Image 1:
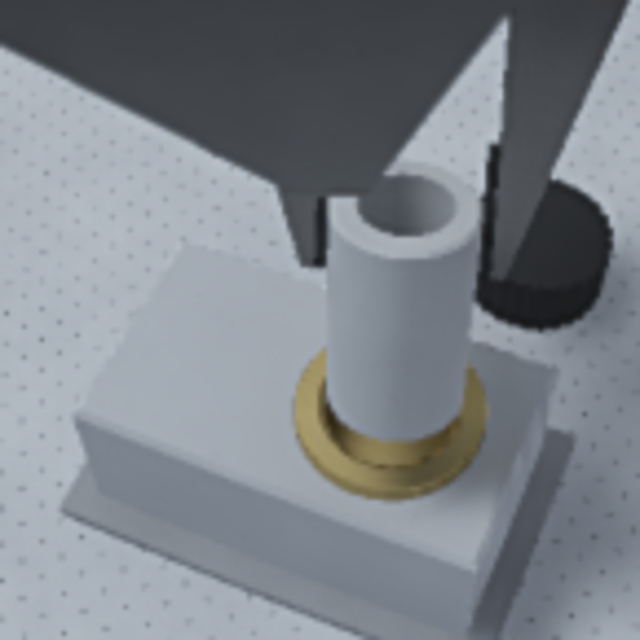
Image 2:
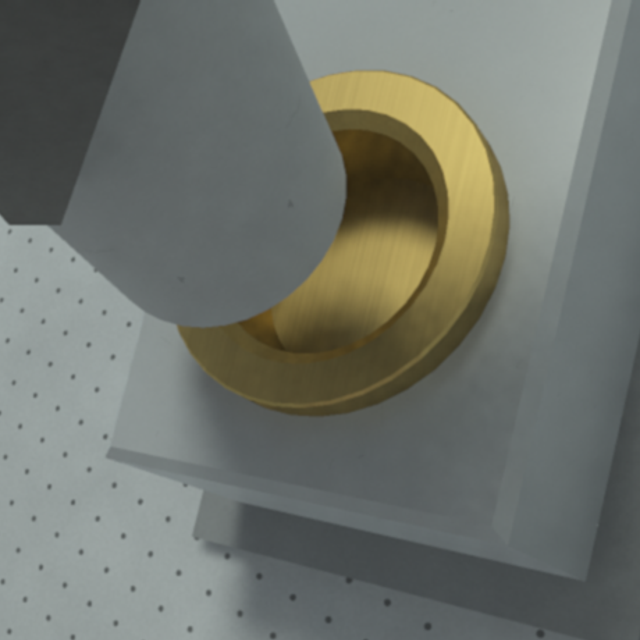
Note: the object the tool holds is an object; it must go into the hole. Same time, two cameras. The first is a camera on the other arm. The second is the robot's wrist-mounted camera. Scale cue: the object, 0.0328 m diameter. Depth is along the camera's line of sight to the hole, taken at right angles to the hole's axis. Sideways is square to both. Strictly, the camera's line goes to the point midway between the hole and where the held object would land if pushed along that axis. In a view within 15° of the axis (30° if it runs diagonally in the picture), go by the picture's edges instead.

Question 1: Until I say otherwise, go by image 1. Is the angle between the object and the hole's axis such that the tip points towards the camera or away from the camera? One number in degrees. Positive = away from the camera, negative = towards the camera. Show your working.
Tip at x=395, y=389
50 mm back along its center line: x=404, y=229
If it were straight, that would be at x=403, y=263
The difference has a component of 36.7 px away from the camera
At about 3.72 px/mm, that's 36.7 / 3.72 = 9.9 mm
Its rear end leans asin(9.9 / 50) = 11° that way, so its tip points towards the camera
Answer: -11

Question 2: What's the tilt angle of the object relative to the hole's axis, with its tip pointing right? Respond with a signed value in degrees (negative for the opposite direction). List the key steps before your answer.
Tip at x=395, y=389
50 mm back along its center line: x=404, y=229
If it were straight, that would be at x=403, y=263
The difference has a component of 0.2 px left
At about 4.77 px/mm, that's 0.2 / 4.77 = 0.0 mm
Its rear end leans asin(0.0 / 50) = 0° that way
Answer: 0

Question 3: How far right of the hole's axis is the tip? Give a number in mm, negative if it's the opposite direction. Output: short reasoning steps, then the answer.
Tip at x=395, y=389, hole at x=390, y=405
Gap along the axis ≈ 16.8 mm
Pushed straight in, it lands at x=393, y=425
Its miss has a component of 4.0 px right
Scale that way ≈ 3.99 px/mm
Offset = 4.0 / 3.99 = 1.0 mm
Answer: +1.0

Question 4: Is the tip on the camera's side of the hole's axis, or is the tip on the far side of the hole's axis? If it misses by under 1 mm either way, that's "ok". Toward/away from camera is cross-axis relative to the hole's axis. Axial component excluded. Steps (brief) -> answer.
Image 1: tip at x=395, y=389, hole at x=390, y=405
Image 2: tip at x=217, y=206, hole at x=315, y=234
Let g be the gap along the axis, d the offset away from image 1's camera, and s the offset to the right in image 1
s ≈ 1.0 mm
In image 1 it looks 3.7 mm out along the axis: 0.52 g + 0.86 d = 3.7
In image 2 it looks 11.8 mm out along the axis: 0.57 g - 0.5 d - 0.65 s = 11.8
Solving: g = 16.7 mm, d = -5.8 mm
Answer: Camera's side
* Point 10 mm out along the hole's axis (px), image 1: x=391, y=384
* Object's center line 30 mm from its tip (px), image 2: x=121, y=73
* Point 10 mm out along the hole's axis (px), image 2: x=282, y=206
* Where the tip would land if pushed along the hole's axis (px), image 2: x=277, y=253
